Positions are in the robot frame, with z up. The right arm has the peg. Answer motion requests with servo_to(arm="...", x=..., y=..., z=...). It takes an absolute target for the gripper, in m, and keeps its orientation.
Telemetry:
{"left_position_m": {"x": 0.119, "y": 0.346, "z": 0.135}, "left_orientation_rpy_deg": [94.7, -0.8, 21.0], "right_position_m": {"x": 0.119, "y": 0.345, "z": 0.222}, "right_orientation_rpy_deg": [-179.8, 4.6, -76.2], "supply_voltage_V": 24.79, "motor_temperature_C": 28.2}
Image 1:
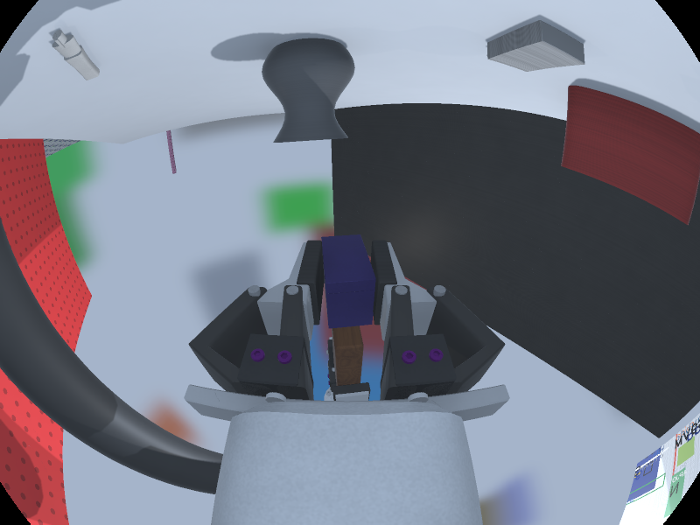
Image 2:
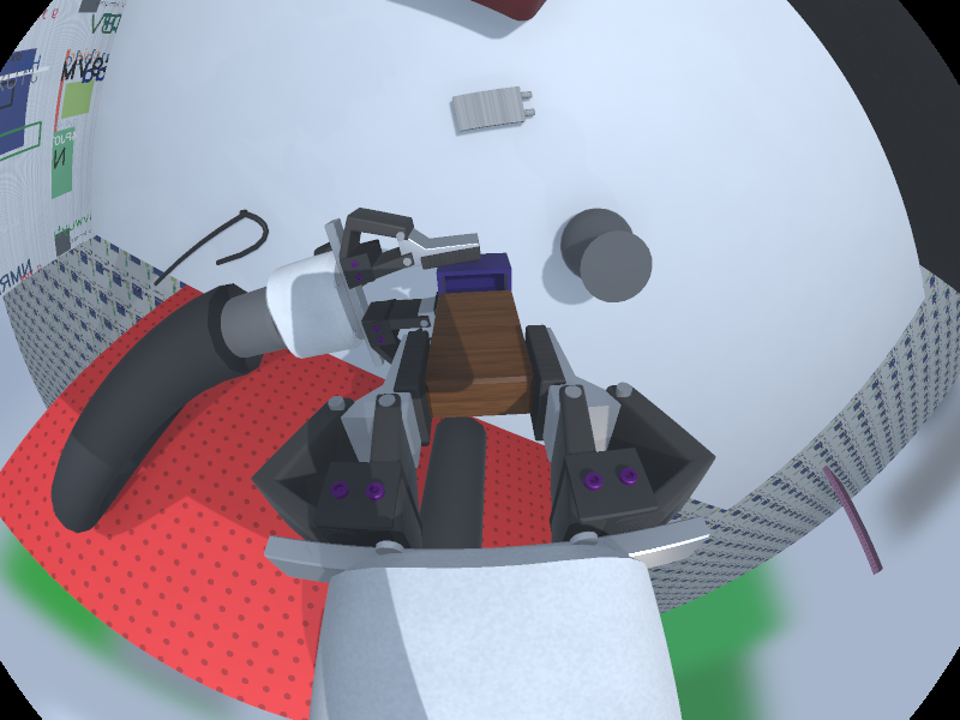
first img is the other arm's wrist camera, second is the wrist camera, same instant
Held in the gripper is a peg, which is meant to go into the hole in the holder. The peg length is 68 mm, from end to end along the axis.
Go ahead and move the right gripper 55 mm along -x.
servo_to(arm="right", x=0.064, y=0.345, z=0.222)
